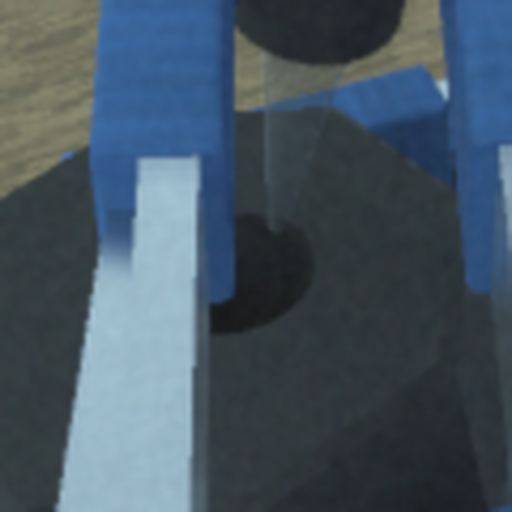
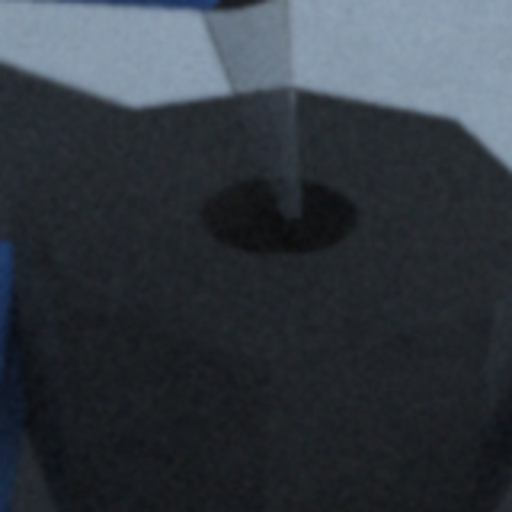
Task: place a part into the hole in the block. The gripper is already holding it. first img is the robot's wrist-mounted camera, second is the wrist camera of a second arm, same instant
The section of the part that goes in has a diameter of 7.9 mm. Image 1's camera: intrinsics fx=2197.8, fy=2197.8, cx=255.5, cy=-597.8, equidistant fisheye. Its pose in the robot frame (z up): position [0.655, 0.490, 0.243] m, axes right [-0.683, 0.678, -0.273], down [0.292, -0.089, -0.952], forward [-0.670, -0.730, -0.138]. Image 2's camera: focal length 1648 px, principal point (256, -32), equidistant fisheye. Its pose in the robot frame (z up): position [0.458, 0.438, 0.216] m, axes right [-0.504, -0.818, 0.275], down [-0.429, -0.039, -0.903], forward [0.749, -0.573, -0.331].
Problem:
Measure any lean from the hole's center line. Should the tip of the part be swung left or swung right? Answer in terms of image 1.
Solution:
It should be swung right.

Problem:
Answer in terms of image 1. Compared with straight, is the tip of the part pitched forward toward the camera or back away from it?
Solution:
The tip is pitched back away from the camera.

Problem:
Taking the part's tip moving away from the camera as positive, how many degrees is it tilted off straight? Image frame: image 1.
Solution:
9°

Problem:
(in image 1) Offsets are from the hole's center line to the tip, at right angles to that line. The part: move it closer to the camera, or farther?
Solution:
Closer

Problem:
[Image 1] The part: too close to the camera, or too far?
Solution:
Too far

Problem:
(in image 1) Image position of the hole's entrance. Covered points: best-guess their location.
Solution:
(233, 272)

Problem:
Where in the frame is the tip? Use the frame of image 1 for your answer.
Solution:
(275, 225)

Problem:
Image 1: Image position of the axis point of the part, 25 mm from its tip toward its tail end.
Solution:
(309, 26)

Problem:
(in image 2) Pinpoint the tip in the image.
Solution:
(291, 212)

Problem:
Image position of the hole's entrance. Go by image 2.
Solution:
(279, 214)

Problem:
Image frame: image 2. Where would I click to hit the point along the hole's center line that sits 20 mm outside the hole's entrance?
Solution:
(281, 9)

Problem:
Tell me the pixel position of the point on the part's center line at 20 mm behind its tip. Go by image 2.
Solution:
(251, 33)

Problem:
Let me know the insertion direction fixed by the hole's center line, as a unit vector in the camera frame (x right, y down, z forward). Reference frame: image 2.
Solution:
[-0.01, 0.94, 0.35]

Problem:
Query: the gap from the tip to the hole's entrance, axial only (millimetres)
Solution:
2.8 mm

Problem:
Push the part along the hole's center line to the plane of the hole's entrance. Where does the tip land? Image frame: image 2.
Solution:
(290, 240)

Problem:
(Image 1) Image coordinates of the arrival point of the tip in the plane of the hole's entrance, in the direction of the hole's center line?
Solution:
(282, 247)

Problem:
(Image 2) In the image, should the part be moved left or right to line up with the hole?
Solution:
Left

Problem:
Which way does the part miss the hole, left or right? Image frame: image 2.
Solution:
right
